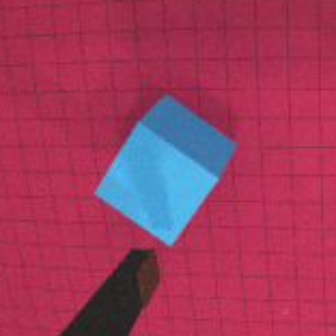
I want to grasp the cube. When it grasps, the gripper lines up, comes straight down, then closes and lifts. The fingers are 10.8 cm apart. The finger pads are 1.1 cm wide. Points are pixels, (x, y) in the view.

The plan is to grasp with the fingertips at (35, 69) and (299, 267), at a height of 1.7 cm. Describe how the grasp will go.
It's held firmly, and lifts cleanly.
